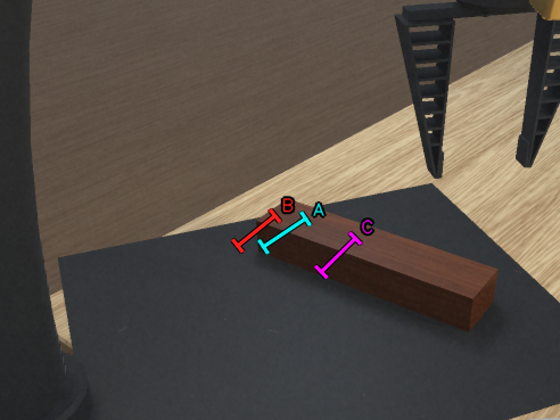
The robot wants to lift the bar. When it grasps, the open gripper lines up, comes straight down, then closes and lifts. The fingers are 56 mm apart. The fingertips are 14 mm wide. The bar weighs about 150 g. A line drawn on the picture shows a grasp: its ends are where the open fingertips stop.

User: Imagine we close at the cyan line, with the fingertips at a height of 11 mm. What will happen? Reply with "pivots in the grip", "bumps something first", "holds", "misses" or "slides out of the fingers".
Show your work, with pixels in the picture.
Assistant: Open fingertips: (263, 246) and (305, 218)
Way in: clear.
The fingers overlap it by 20 mm from their tips.
Width at the pads: 43 mm
Once gripped, the pads press on it head-on.
Weight: about 150 g
Center of mass: (370, 259), 86 mm horizontally from the middle of where it's gripped
The pads can hold that.
Answer: holds
